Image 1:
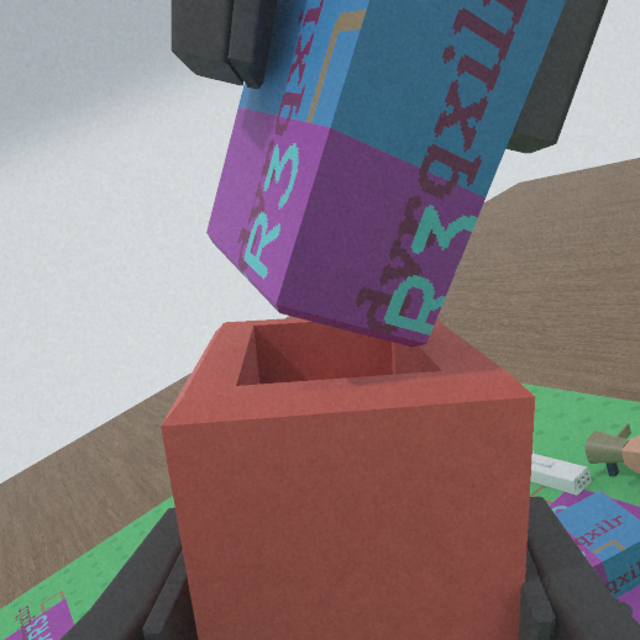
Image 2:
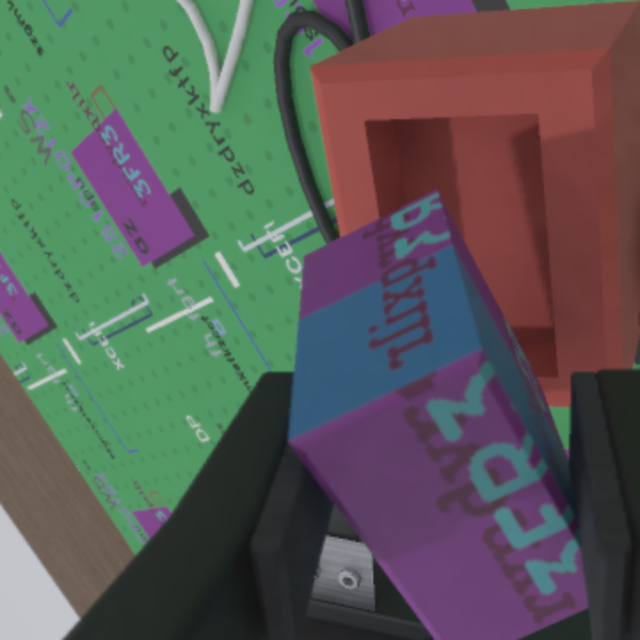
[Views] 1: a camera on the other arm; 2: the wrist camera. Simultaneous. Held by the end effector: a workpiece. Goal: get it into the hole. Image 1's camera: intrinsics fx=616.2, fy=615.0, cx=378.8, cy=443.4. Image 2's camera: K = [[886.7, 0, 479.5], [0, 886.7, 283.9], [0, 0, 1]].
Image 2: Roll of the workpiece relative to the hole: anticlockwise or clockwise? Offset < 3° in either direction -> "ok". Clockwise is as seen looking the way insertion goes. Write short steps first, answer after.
Across its leading end, its midline runs from [373, 348] to [485, 294]
Matched to the hole, that would run from [367, 331] to [490, 311]
So it's rolled about 19° anticlockwise
=> anticlockwise

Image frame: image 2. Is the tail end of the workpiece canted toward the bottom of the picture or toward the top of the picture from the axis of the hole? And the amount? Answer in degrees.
1° down

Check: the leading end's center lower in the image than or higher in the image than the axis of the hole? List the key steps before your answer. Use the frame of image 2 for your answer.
Leading end at [429, 321], hole at [464, 254]
Gap along the axis ≈ 7.3 mm
Pushed straight in, it lands at [447, 294]
Its miss has a component of 42.6 px toward the bottom of the picture
Scale that way ≈ 7.53 px/mm
Offset = 42.6 / 7.53 = 5.7 mm
=> lower

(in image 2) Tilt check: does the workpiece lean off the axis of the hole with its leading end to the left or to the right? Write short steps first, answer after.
Leading end at [429, 321]
30 mm back along its center line: [461, 492]
If it were straight, that would be at [324, 481]
The difference has a component of 129.4 px to the right
At about 11.25 px/mm, that's 129.4 / 11.25 = 11.5 mm
Its tail end leans asin(11.5 / 30) = 23° that way, so its leading end points to the left
=> left

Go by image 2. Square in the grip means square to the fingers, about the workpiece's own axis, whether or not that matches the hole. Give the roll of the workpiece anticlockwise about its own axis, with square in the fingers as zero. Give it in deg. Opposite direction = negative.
24
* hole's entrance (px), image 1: [330, 343]
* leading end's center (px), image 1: [302, 290]
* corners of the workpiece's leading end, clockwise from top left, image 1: [212, 243], [318, 275], [412, 347], [279, 313]
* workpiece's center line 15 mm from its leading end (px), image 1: [348, 149]
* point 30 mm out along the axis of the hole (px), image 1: [311, 62]
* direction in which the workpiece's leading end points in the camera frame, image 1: [-0.35, 0.87, 0.35]
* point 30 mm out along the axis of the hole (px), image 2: [376, 384]
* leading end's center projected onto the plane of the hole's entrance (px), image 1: [308, 355]

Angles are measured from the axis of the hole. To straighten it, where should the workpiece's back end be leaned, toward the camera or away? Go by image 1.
It should be leaned away from the camera.
